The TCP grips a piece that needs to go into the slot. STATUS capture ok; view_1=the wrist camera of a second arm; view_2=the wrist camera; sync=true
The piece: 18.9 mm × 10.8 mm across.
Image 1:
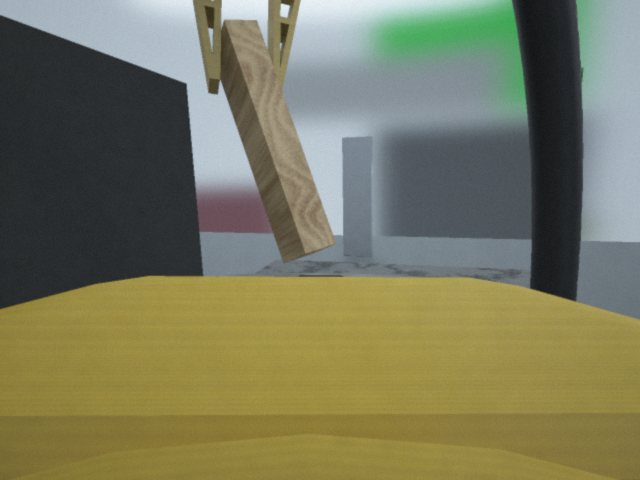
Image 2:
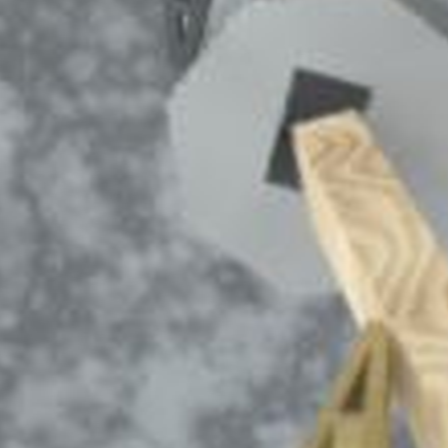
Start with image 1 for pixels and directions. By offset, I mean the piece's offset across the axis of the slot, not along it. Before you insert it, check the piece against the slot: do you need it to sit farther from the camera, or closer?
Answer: Closer

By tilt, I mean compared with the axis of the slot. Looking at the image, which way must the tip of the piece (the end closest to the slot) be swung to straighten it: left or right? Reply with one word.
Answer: left

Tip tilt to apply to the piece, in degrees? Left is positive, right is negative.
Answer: +20°

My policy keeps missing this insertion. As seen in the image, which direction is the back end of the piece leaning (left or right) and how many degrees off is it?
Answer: Left, 20 degrees

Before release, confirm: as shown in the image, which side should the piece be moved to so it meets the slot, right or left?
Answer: Right
